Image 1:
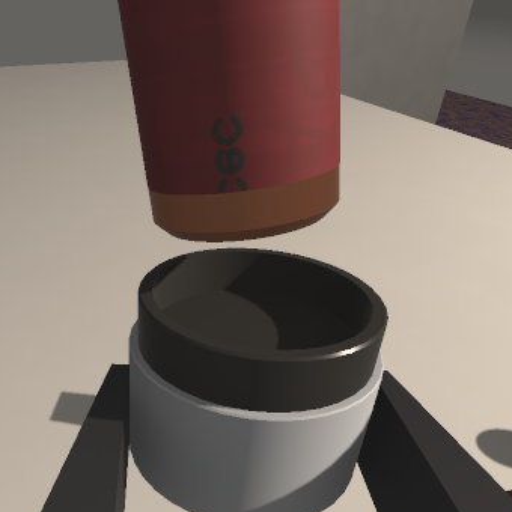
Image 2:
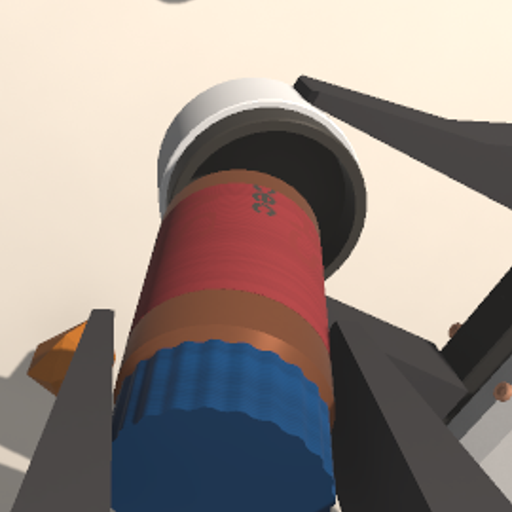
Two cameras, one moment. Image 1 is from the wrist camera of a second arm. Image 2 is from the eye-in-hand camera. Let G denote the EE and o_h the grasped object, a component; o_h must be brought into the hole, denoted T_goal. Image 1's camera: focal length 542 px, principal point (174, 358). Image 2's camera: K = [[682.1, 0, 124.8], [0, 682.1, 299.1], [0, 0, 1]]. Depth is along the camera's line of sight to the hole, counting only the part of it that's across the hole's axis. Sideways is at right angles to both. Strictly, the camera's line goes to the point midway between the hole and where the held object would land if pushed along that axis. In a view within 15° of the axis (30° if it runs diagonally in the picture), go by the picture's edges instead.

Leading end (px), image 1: (244, 218)
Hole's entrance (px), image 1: (260, 292)
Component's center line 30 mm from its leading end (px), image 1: (227, 6)
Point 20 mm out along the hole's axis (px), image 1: (278, 169)
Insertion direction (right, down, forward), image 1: [-0.04, 0.84, 0.54]
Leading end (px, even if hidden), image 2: (238, 237)
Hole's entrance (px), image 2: (266, 217)
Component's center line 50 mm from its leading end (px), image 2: (219, 425)
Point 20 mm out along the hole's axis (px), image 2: (284, 259)
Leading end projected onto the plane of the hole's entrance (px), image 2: (231, 217)
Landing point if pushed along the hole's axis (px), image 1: (238, 275)
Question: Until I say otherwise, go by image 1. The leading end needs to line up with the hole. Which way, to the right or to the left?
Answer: Right
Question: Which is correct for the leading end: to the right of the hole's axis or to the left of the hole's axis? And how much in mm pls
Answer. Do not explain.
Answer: Left, 4 mm
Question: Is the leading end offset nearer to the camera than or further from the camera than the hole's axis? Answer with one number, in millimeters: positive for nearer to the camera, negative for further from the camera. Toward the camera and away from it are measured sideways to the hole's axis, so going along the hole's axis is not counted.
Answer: -6
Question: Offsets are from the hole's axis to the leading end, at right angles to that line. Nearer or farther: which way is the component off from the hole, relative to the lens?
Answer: Farther
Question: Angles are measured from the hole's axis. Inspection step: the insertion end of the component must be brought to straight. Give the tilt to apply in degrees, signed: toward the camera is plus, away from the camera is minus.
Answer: -3°
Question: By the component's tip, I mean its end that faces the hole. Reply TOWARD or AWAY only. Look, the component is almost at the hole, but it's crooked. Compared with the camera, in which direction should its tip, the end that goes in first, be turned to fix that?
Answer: AWAY
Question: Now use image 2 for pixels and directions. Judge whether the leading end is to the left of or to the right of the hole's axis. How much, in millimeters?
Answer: Left, 7 mm
